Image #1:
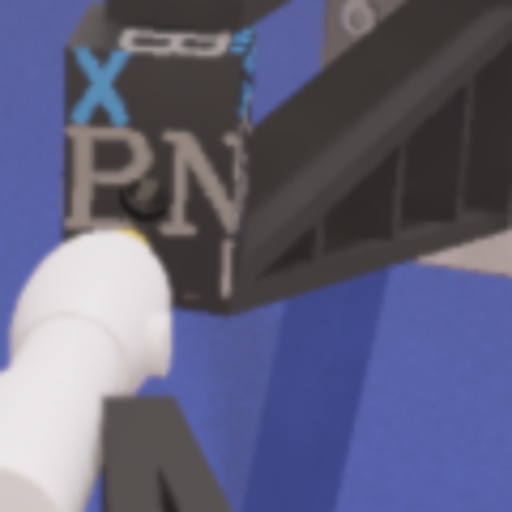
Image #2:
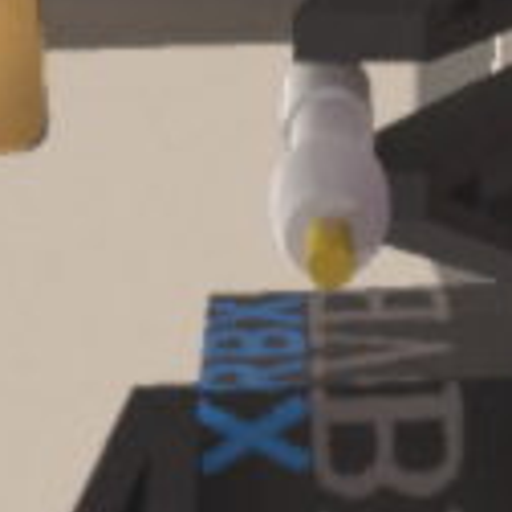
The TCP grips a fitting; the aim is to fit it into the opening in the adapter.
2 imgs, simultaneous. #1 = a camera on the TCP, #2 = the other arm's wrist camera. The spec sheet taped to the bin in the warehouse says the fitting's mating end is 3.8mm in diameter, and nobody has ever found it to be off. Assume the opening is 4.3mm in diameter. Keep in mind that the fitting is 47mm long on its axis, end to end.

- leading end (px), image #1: [124, 254]
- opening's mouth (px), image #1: [142, 202]
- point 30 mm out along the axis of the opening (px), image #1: [95, 326]
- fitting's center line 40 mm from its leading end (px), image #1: [16, 481]
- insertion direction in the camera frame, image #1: [0.15, -0.45, 0.88]
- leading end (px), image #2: [330, 267]
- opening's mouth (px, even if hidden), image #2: [407, 383]
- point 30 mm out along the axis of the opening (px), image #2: [391, 235]
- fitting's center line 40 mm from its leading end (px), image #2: [328, 109]
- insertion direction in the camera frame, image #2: [0.03, 0.45, -0.89]
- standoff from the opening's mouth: 27.9 mm
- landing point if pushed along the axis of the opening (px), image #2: [335, 409]
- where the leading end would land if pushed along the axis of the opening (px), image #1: [164, 147]
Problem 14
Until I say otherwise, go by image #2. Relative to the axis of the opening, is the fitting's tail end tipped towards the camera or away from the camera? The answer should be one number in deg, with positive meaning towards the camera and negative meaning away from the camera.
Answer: 2
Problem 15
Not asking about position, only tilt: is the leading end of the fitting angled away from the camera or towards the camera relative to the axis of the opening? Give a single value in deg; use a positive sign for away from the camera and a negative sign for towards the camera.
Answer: 2
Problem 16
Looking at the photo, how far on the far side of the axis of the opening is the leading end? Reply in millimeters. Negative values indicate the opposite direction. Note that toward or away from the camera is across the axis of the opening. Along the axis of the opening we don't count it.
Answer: 1.5
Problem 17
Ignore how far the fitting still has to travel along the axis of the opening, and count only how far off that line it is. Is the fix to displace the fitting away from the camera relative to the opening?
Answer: No
